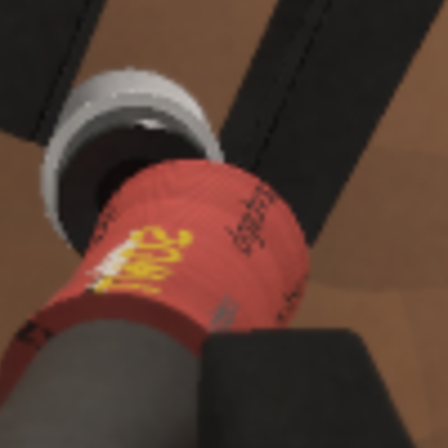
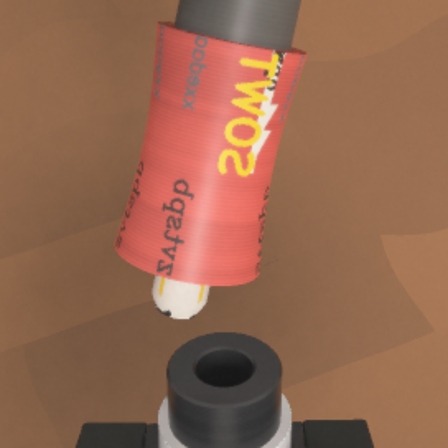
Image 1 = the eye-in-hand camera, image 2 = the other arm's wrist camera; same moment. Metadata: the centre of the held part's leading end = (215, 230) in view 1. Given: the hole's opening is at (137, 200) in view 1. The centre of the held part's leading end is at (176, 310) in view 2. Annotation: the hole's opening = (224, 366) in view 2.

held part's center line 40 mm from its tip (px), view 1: (113, 427)
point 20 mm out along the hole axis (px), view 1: (149, 252)
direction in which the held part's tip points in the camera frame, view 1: [0.29, -0.38, 0.88]
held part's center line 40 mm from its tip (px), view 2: (236, 18)
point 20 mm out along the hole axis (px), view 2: (223, 243)
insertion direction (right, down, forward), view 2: [0.00, 0.93, 0.37]
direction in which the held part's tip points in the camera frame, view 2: [-0.21, 0.97, 0.15]
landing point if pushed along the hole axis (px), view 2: (178, 376)
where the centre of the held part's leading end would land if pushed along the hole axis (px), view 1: (204, 203)
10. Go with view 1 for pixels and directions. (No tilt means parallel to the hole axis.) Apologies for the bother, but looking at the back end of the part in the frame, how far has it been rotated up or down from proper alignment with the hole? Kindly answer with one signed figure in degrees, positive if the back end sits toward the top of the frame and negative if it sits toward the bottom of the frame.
-7.5°
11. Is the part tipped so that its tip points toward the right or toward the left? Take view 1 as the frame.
Its tip points toward the right.
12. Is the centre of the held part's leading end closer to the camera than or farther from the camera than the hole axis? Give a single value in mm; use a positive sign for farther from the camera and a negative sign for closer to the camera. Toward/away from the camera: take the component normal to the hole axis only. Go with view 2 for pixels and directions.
-1.9
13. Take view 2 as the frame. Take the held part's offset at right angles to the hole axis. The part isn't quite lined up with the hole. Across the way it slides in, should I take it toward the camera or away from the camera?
away
